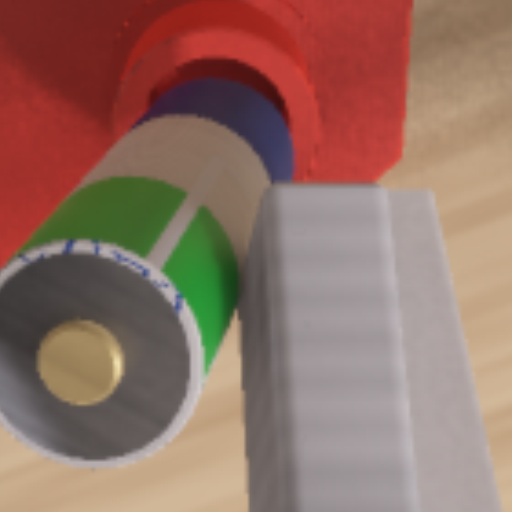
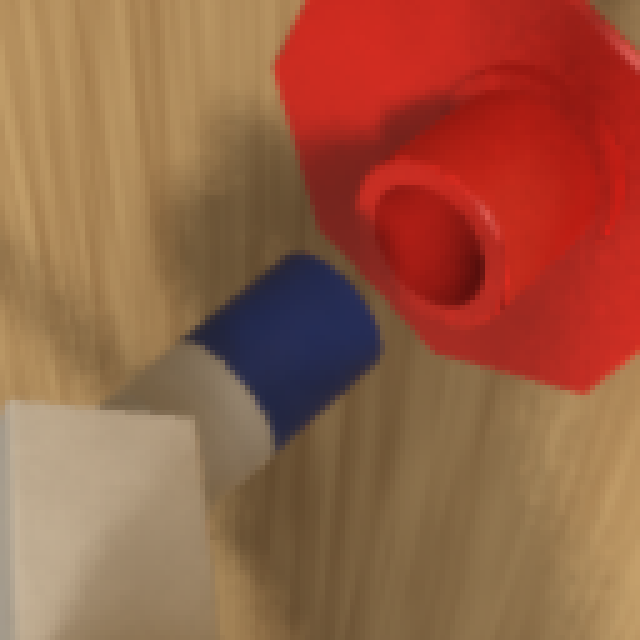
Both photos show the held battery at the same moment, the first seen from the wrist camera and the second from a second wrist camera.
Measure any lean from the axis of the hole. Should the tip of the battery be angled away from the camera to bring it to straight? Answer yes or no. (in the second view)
yes
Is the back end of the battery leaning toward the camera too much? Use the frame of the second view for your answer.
No
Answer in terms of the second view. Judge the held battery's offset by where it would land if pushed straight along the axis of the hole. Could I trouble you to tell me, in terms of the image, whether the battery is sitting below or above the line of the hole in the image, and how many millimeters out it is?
Above, 1.2 mm
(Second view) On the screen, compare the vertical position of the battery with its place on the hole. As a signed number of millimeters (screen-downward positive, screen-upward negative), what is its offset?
-1.2 mm
